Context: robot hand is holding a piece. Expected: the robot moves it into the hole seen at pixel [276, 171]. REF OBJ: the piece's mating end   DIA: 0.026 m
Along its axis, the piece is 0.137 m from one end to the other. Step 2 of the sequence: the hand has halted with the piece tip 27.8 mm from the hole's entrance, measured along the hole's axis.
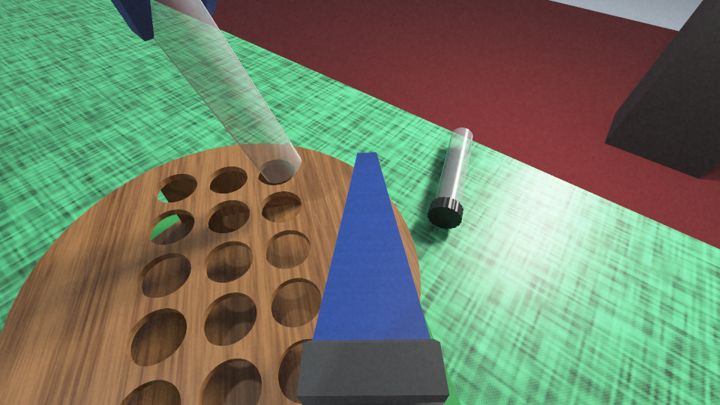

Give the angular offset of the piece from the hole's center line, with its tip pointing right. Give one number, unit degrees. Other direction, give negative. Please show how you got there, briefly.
Tip at [284, 169]
50 mm back along its center line: [237, 104]
If it were straight, that would be at [270, 100]
The difference has a component of 33.0 px left
At about 1.96 px/mm, that's 33.0 / 1.96 = 16.8 mm
Its back end leans asin(16.8 / 50) = 20° that way, so its tip points right
So: +20
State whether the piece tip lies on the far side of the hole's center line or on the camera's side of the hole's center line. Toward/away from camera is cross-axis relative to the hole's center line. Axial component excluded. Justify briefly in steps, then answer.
Tip at [284, 169], hole at [276, 171]
Gap along the axis ≈ 27.8 mm
Pushed straight in, it lands at [289, 197]
Its miss has a component of 27.5 px towards the camera
Scale that way ≈ 0.96 px/mm
Offset = 27.5 / 0.96 = 28.6 mm
So: camera's side
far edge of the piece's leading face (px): [282, 158]
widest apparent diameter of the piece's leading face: 36 px
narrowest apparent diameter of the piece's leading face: 21 px
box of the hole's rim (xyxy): [257, 159, 294, 185]
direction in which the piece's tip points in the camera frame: [0.31, 0.61, 0.73]
